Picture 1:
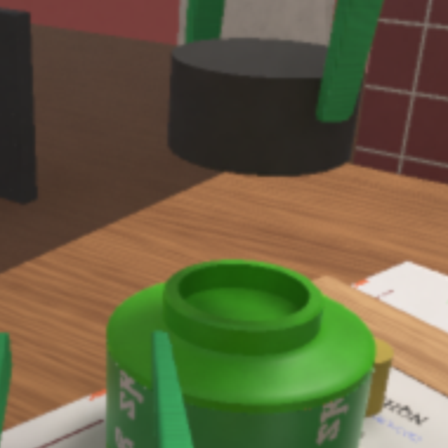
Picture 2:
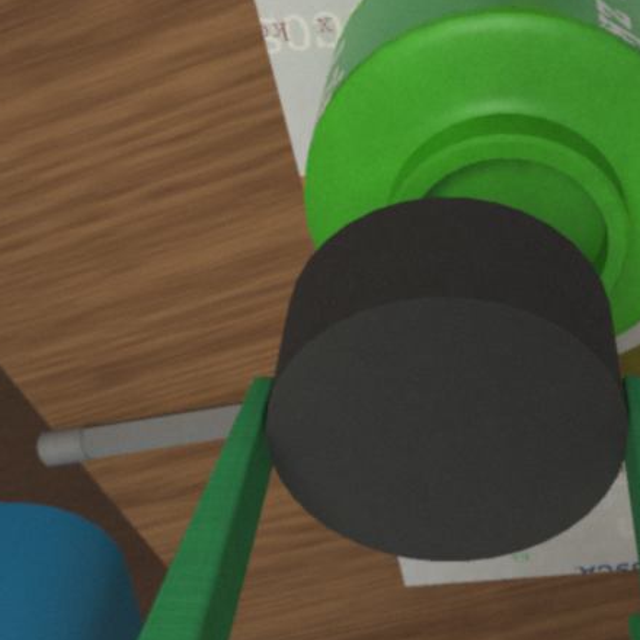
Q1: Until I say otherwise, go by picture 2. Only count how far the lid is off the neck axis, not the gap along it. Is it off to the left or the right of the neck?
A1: left
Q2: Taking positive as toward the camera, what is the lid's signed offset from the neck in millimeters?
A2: +9.2 mm
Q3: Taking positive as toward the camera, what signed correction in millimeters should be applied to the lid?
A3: -9.2 mm
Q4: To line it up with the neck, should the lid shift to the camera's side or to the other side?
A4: the other side
